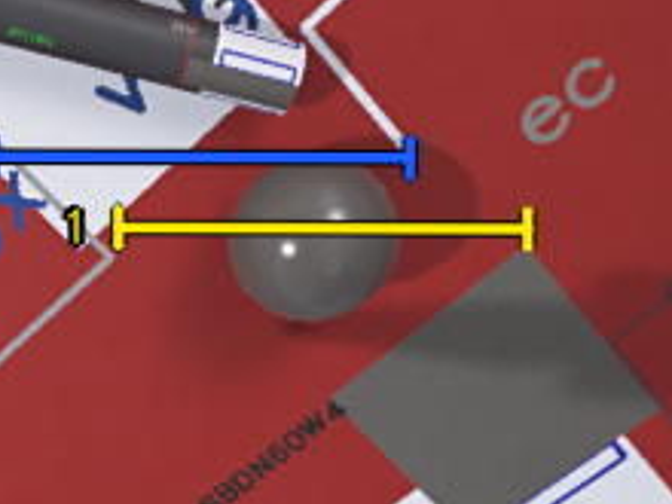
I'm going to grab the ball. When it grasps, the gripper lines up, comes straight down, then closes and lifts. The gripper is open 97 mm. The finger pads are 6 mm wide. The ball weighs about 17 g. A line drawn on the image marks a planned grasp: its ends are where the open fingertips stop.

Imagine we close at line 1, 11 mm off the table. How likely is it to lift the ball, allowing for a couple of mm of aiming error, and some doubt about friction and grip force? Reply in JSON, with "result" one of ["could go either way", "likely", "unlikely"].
{"result": "likely"}
